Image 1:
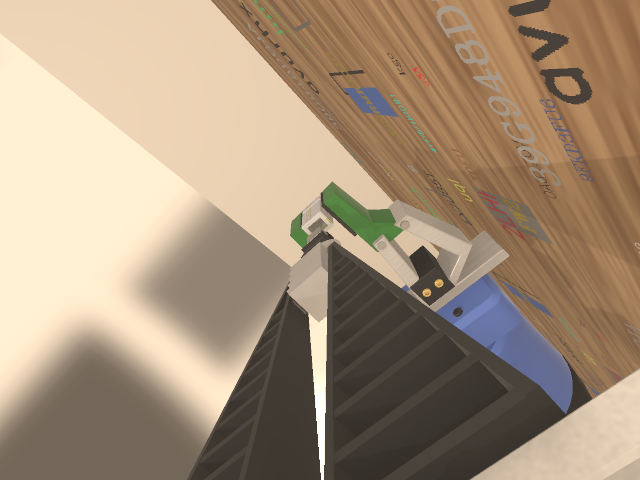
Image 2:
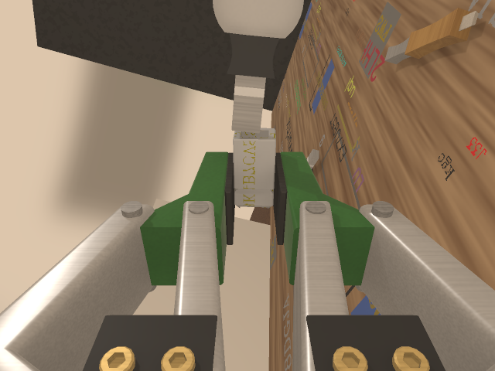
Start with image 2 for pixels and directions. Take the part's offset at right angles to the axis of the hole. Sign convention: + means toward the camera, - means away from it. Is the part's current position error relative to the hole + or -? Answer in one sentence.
The error is +.
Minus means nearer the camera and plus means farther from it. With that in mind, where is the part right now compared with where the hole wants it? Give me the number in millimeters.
-2.2 mm
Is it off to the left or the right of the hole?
left
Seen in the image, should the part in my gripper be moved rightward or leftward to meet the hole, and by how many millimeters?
Rightward, 2.6 mm
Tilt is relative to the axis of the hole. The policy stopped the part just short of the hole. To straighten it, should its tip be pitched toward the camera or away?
Its tip should be pitched away from the camera.
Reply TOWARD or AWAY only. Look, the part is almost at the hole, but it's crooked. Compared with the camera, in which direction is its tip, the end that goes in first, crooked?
TOWARD
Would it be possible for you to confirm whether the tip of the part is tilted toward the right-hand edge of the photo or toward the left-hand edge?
It is tilted toward the left-hand edge.
